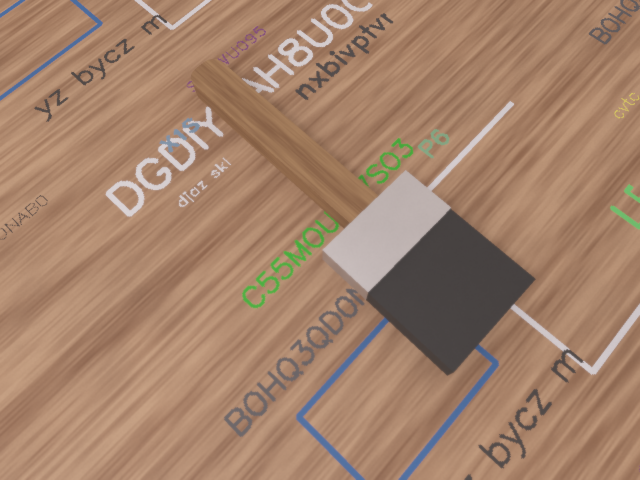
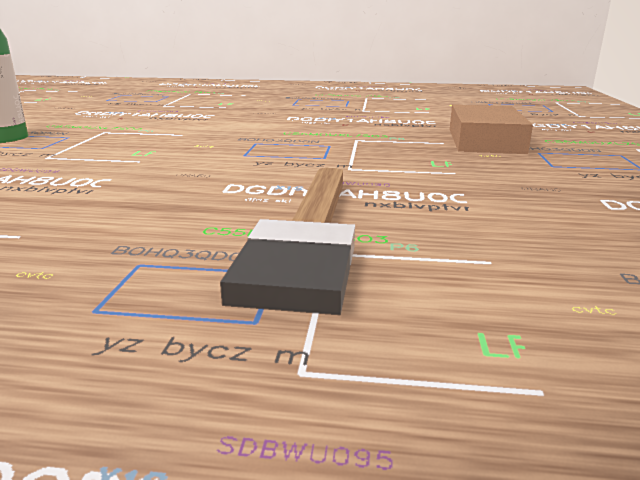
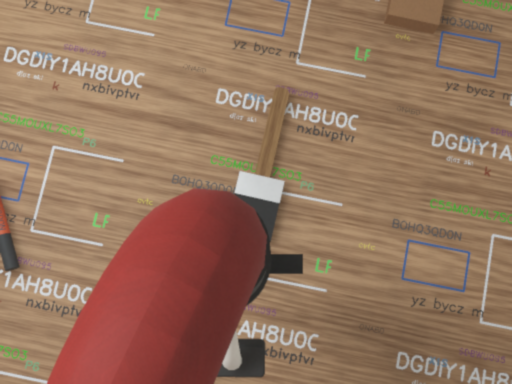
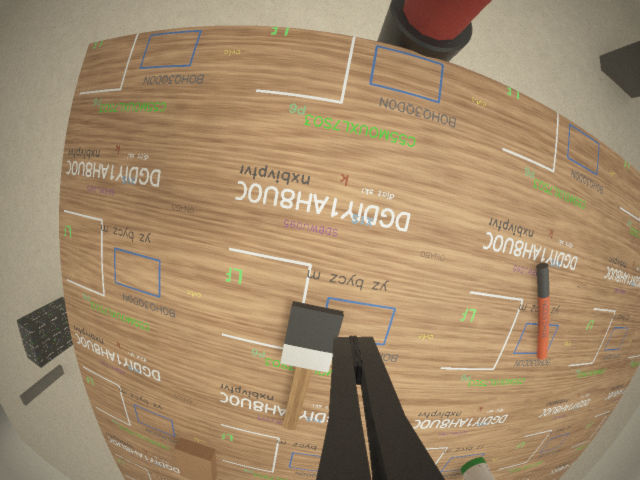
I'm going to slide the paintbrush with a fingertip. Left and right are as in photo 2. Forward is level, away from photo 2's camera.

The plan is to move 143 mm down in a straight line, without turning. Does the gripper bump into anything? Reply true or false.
false
